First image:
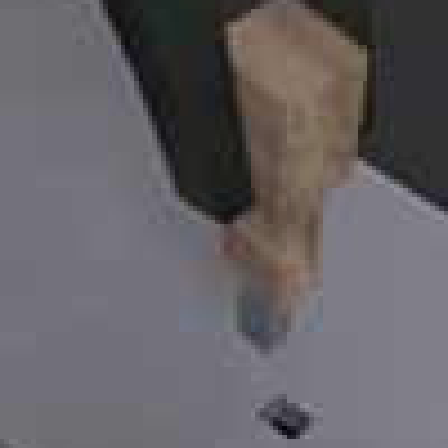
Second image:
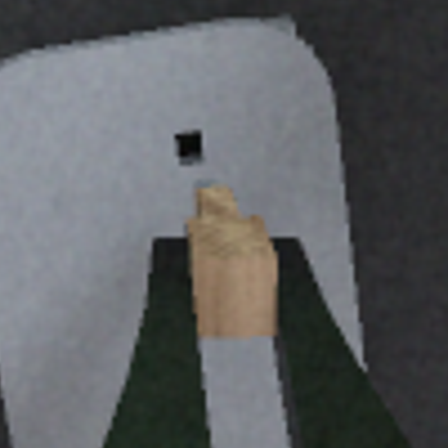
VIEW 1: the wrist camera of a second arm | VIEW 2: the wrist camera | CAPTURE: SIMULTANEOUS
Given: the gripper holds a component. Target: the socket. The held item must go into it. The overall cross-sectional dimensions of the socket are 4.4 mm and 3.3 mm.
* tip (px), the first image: [262, 335]
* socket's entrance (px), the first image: [286, 417]
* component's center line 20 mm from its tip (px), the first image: [274, 188]
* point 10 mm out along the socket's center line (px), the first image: [292, 354]
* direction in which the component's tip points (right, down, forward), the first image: [-0.02, 0.64, 0.77]
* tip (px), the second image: [206, 194]
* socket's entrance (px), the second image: [189, 148]
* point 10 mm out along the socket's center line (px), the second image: [196, 170]
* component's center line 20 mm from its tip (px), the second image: [221, 247]
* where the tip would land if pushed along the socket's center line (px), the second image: [198, 168]
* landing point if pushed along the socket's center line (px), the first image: [256, 405]

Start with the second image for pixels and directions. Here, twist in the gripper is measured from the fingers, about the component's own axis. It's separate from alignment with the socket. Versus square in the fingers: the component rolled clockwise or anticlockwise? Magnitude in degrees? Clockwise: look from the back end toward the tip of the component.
Unclear from this view: somewhere between 13° clockwise and 17° anticlockwise. A closer look or another angle would help.

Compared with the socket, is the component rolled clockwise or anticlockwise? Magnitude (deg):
Can't tell exactly from this view: probably between 15° clockwise and 15° anticlockwise. I'd look again from closer, or from another side.

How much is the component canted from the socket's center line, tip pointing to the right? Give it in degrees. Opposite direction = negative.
0

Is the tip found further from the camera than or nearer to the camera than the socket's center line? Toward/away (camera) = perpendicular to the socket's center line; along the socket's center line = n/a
further

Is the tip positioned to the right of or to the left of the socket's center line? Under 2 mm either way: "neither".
neither
